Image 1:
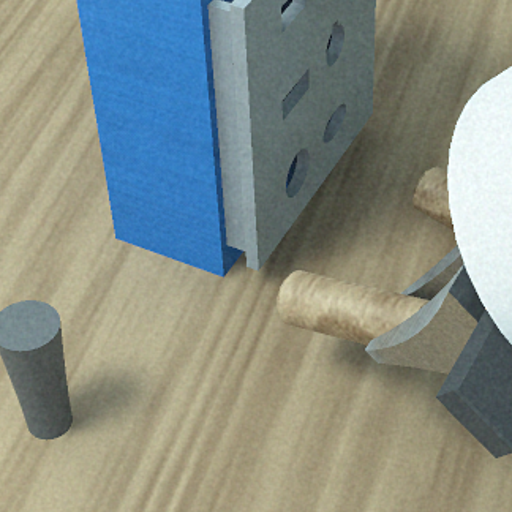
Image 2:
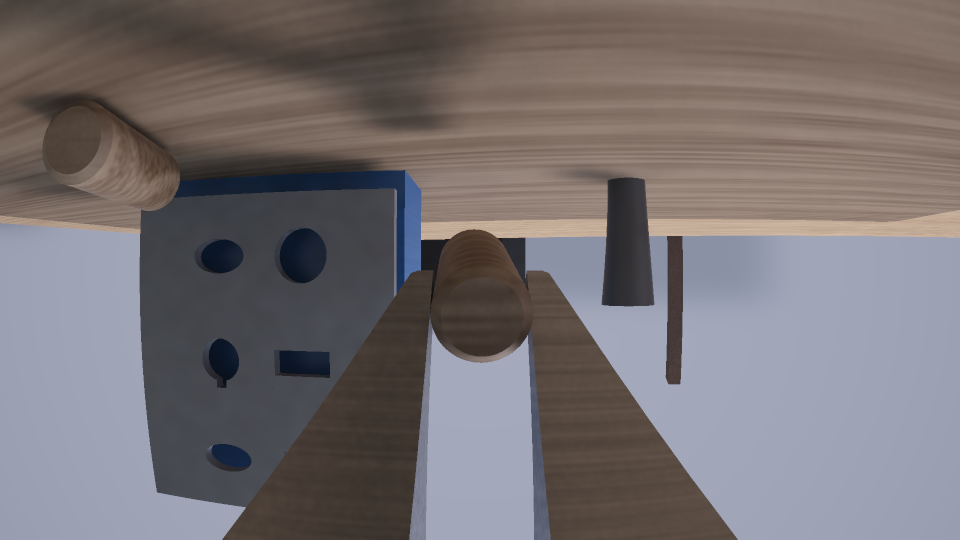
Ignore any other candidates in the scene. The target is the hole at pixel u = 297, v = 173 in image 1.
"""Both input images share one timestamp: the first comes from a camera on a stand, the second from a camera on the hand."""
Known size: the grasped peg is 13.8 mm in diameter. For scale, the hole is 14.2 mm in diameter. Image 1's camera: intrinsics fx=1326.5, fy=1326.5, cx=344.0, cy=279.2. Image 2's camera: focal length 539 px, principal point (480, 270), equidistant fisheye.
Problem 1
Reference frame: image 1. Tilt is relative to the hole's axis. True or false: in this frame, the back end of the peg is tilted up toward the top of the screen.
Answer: True

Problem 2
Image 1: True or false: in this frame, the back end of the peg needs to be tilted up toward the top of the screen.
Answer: False

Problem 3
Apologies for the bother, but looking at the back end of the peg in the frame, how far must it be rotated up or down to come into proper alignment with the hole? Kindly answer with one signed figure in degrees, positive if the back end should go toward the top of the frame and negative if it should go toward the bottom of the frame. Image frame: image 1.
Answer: -6°

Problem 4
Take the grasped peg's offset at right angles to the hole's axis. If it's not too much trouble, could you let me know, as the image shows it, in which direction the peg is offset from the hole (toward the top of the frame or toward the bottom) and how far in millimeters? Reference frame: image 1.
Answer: Toward the bottom of the frame, 31 mm

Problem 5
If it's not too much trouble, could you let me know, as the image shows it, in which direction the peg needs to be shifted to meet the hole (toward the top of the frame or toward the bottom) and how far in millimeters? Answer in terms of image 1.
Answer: Toward the top of the frame, 31 mm

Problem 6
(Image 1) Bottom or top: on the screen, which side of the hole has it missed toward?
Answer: bottom

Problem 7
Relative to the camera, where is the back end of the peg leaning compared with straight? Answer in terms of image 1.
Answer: Toward the camera

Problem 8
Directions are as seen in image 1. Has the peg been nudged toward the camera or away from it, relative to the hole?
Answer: Toward it

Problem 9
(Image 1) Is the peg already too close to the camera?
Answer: Yes
